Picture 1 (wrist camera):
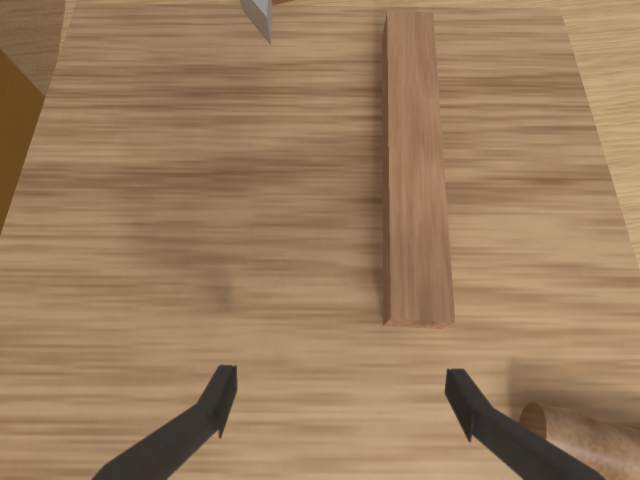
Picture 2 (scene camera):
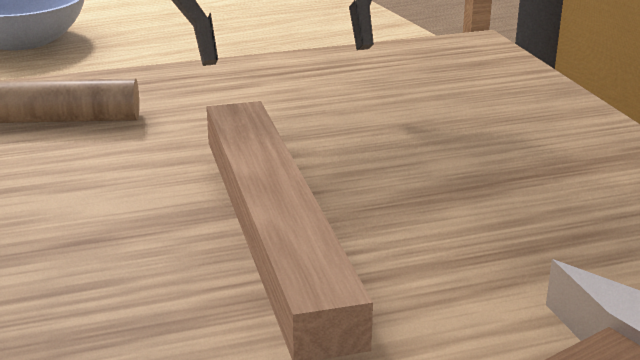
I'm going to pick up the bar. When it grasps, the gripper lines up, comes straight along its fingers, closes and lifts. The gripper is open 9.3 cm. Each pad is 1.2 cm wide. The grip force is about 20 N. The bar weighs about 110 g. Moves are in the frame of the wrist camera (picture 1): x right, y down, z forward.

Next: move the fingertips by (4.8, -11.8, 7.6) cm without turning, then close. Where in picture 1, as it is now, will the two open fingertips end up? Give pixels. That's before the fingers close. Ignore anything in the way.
(337, 151) and (482, 153)

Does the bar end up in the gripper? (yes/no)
yes
